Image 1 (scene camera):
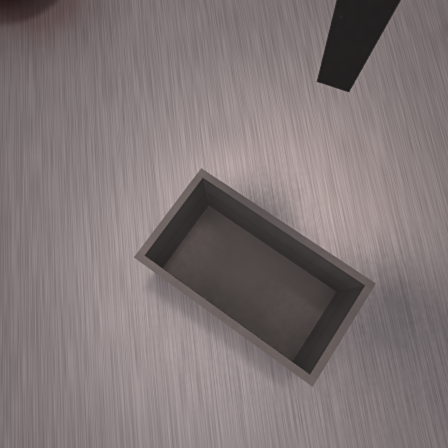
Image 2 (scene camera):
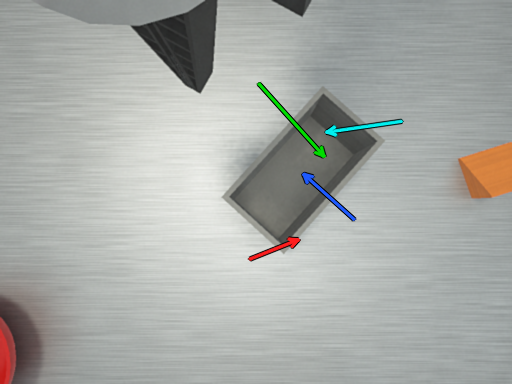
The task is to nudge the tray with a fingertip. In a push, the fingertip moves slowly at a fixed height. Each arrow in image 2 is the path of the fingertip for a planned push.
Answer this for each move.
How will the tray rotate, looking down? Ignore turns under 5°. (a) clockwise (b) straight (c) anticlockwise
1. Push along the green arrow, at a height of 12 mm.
a
